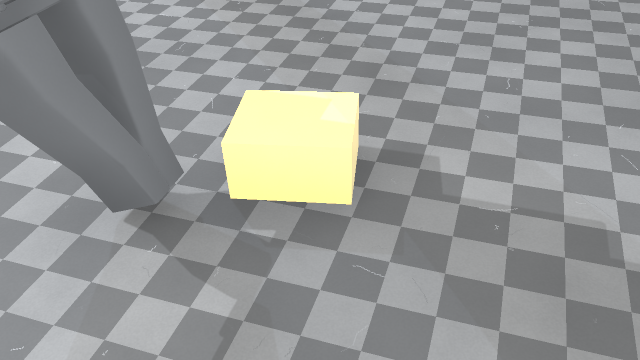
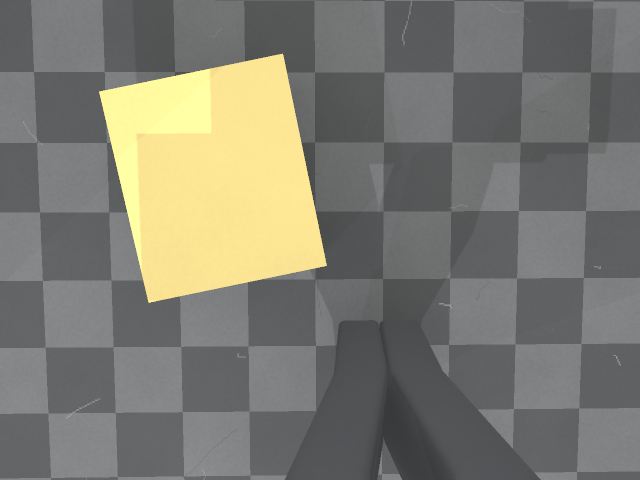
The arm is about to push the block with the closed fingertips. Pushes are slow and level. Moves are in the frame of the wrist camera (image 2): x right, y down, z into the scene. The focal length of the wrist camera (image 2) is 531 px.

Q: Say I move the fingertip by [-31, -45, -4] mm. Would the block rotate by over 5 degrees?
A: Yes.

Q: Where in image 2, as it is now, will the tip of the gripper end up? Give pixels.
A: [251, 176]

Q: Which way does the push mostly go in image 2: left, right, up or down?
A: up

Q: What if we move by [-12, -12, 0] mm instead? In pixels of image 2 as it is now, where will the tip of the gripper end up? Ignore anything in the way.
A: [330, 310]
